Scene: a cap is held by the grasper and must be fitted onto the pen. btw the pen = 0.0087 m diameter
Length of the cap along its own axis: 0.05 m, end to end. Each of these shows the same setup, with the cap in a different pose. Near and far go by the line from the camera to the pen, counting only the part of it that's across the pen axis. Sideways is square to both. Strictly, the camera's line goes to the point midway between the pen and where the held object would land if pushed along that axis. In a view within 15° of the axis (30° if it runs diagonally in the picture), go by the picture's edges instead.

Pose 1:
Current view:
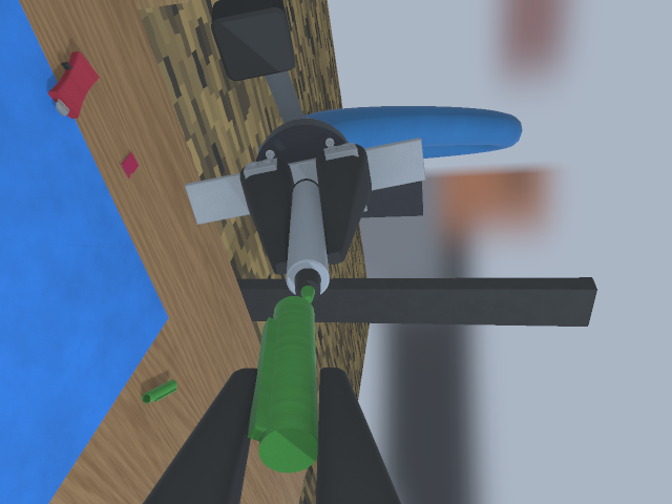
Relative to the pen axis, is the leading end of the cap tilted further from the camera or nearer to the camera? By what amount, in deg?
0°
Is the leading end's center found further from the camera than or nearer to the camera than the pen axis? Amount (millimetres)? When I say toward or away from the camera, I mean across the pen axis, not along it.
0 mm
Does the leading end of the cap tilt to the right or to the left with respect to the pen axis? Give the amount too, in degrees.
0°

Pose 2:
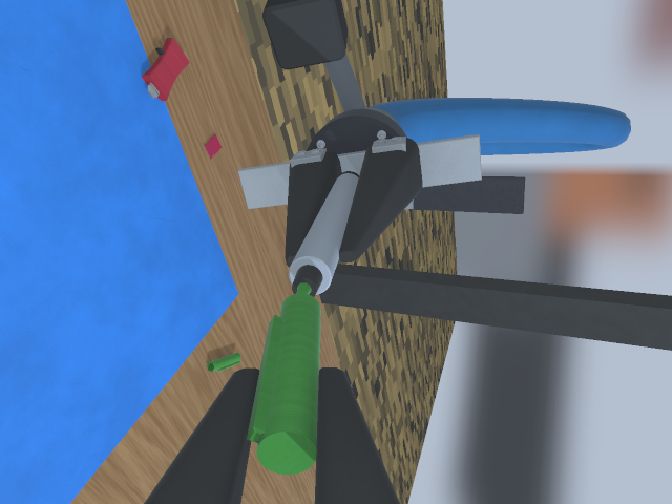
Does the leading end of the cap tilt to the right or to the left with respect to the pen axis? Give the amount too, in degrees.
9° left

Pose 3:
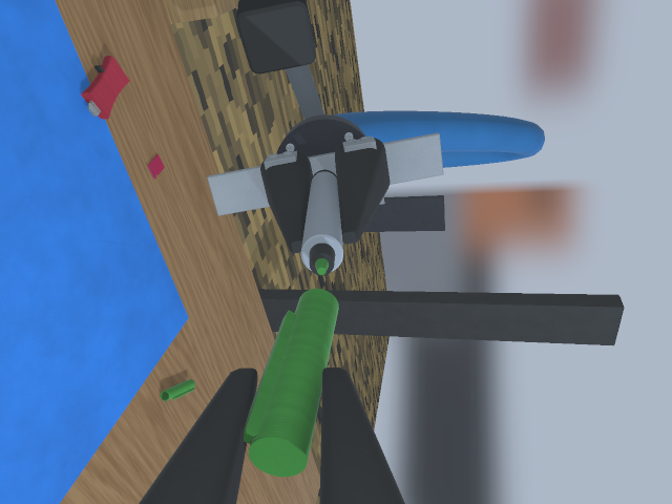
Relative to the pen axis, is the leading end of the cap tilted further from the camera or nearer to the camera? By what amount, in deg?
8° nearer
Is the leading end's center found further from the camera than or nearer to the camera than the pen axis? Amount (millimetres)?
4 mm further
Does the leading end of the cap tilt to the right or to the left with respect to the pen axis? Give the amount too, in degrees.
8° right

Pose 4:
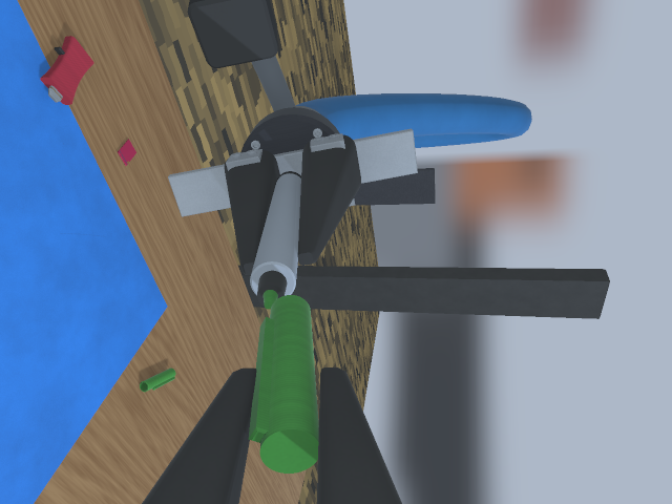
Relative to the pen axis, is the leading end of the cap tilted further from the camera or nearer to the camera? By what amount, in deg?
1° further
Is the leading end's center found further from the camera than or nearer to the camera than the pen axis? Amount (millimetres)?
1 mm further
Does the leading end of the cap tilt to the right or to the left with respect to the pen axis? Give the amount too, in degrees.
3° left

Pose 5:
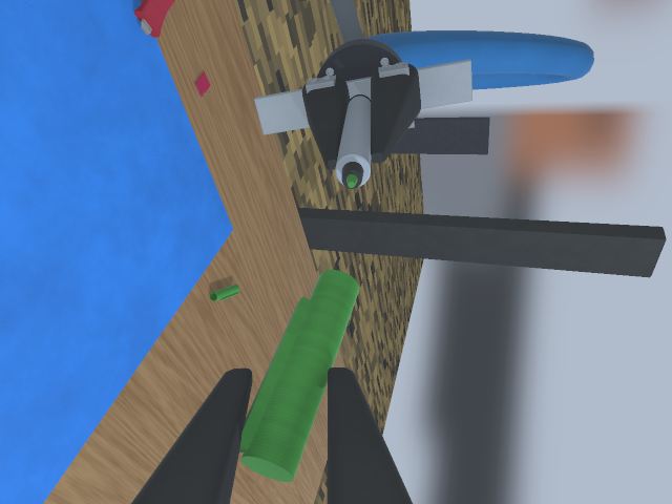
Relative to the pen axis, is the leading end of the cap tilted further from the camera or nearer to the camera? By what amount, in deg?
17° nearer
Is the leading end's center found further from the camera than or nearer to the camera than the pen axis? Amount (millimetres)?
2 mm further
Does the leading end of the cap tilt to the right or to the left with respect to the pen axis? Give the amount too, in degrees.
12° right

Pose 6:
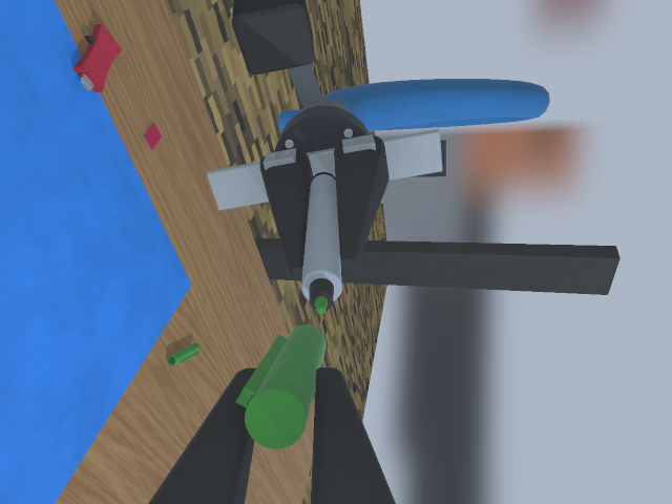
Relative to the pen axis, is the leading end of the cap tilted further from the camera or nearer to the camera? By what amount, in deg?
24° further
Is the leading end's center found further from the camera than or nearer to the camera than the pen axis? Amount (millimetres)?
1 mm nearer
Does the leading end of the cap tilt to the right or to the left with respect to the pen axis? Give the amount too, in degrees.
5° right

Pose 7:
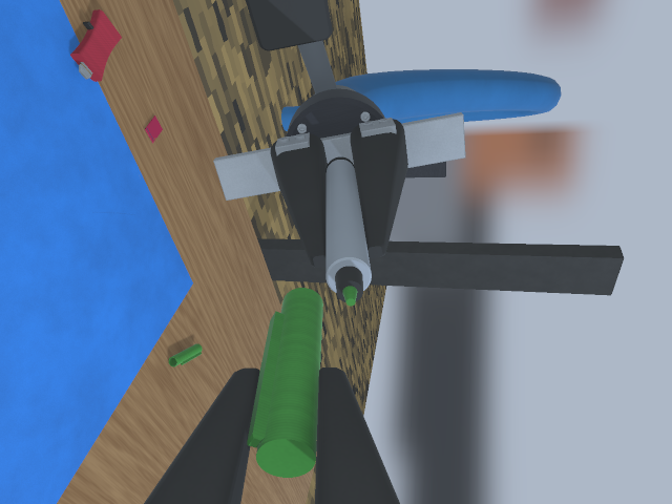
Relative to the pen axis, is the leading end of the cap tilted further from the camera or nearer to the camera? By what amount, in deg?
1° nearer
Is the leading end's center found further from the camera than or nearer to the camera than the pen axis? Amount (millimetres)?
0 mm
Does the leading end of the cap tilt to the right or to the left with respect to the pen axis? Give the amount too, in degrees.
1° right

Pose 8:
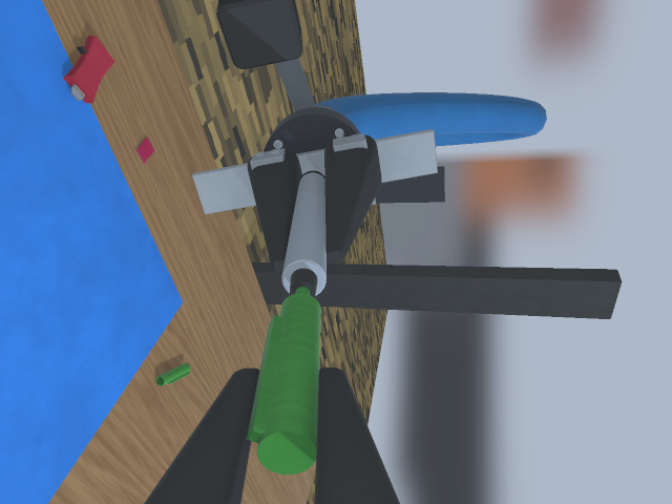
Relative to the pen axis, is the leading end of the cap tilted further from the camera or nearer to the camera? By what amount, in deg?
0°
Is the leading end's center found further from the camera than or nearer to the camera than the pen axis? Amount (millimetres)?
0 mm
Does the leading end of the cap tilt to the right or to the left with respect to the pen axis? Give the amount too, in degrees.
0°
